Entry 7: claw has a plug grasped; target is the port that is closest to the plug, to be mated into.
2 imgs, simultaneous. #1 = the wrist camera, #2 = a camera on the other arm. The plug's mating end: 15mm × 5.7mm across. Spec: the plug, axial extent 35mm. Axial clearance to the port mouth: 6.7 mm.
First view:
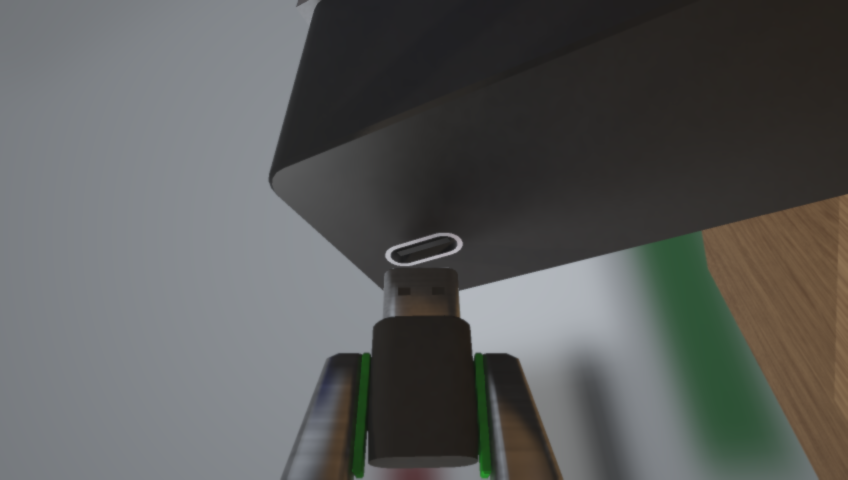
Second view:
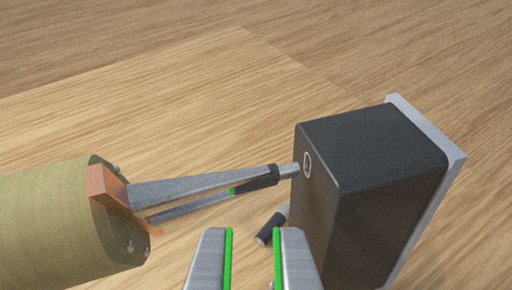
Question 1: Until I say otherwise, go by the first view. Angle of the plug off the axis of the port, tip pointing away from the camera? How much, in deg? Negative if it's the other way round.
-1
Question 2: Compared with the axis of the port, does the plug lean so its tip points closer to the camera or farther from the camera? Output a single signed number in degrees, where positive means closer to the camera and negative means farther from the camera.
1
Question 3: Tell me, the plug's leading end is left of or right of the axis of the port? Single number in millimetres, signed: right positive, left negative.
-0.5
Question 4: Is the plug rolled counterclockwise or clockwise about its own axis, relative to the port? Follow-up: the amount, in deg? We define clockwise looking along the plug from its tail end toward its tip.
26° clockwise
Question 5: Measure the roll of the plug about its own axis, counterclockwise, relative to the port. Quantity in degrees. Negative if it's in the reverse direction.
-26
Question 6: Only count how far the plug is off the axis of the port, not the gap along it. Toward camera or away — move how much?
0.9 mm away from the camera.
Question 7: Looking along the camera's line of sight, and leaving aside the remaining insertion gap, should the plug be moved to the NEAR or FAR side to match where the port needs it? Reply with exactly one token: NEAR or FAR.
FAR
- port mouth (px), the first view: x=423, y=250
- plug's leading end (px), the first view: x=421, y=274
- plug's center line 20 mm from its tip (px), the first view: x=422, y=370
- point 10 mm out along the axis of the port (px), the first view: x=423, y=290
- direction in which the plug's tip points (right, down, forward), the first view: [-0.02, -0.81, 0.59]
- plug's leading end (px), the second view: x=296, y=169
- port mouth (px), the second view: x=307, y=165
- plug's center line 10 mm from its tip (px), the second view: x=278, y=173
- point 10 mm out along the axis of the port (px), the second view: x=290, y=169
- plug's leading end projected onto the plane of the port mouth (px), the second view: x=308, y=166
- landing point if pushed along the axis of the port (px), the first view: x=421, y=247
